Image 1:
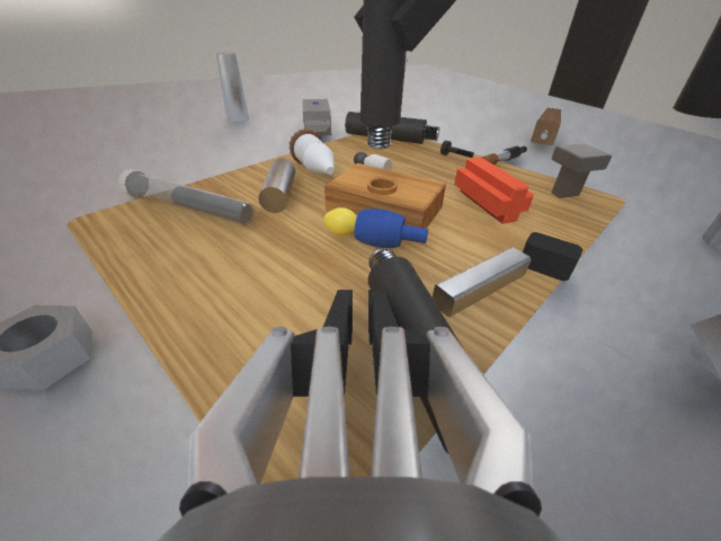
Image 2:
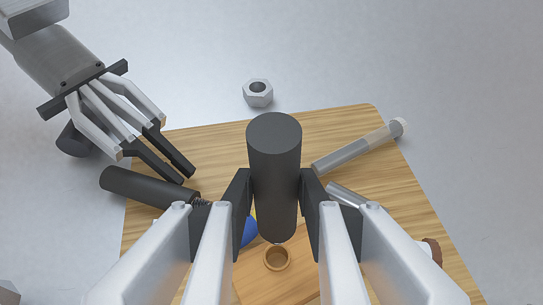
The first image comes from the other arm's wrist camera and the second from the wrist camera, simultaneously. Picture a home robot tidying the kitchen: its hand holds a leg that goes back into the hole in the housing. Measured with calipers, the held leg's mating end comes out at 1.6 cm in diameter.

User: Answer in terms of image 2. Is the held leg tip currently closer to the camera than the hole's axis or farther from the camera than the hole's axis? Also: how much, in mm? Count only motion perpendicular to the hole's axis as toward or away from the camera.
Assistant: 4.8 mm farther

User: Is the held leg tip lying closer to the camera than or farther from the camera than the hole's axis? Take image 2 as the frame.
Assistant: farther

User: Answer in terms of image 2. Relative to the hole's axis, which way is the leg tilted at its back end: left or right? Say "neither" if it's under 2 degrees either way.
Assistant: neither

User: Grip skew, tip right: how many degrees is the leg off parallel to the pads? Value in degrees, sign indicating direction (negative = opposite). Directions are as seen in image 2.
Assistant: 1.0
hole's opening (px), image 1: [382, 182]
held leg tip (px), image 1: [378, 145]
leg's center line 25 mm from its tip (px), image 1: [381, 104]
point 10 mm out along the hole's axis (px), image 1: [383, 169]
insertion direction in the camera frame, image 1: [-0.02, 0.78, 0.62]
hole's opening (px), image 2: [276, 255]
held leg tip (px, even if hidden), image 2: [277, 234]
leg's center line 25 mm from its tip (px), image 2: [276, 217]
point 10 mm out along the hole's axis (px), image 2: [276, 250]
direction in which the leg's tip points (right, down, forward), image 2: [0.02, 0.63, 0.78]
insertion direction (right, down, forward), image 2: [0.01, 0.63, 0.78]
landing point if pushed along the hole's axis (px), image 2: [277, 249]
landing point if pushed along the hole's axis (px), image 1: [376, 184]

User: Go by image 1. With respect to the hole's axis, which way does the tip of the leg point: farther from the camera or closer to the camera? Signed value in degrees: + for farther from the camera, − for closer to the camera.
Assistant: 0.5

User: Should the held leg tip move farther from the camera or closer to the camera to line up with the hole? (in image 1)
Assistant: farther
